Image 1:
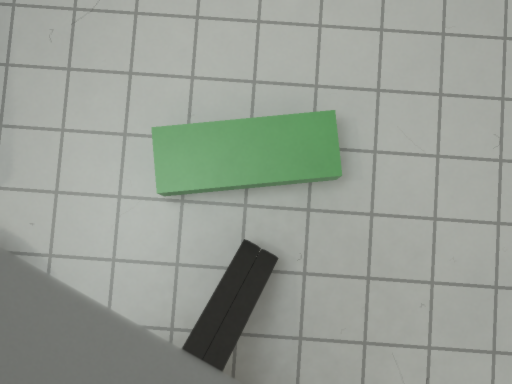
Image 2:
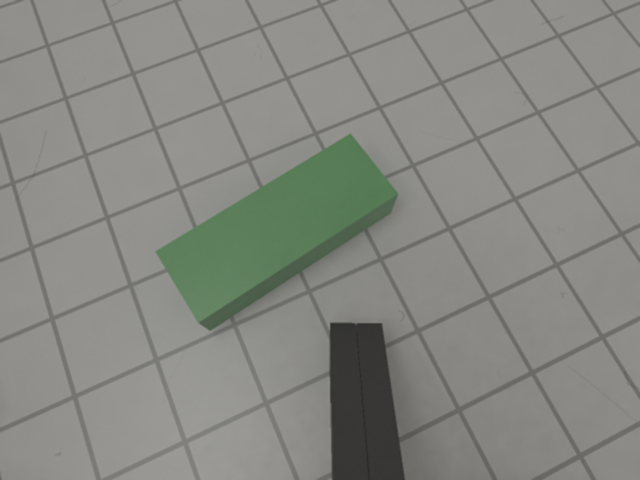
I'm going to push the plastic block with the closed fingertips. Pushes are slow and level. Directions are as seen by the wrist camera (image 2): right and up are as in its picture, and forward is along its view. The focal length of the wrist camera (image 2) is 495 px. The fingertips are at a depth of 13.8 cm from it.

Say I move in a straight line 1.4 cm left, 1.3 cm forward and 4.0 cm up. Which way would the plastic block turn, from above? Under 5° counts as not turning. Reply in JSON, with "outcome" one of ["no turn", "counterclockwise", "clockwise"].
{"outcome": "counterclockwise"}

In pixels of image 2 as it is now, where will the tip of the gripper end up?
(305, 194)

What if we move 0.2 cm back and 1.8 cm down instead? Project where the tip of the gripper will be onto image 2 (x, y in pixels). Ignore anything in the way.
(355, 402)
